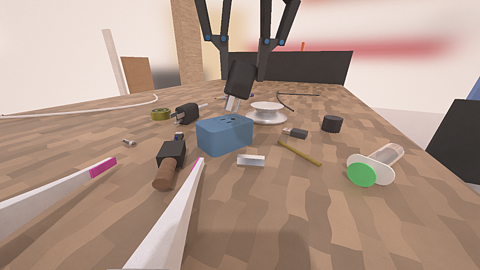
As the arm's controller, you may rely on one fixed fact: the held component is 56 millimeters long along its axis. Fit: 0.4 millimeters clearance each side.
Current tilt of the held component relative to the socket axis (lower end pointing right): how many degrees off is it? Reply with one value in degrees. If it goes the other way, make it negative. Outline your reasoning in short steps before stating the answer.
Lower end at (231, 111)
50 mm back along its center line: (243, 69)
If it were straight, that would be at (230, 66)
The difference has a component of 13.1 px right
At about 0.89 px/mm, that's 13.1 / 0.89 = 14.7 mm
Its rear end leans asin(14.7 / 50) = 17° that way, so its lower end points left
Answer: -17

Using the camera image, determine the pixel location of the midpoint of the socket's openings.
(229, 120)

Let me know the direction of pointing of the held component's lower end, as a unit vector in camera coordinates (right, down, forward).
[-0.30, 0.93, 0.20]

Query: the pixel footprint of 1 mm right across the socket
0.8

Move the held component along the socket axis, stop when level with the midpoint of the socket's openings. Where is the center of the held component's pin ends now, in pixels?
(231, 119)
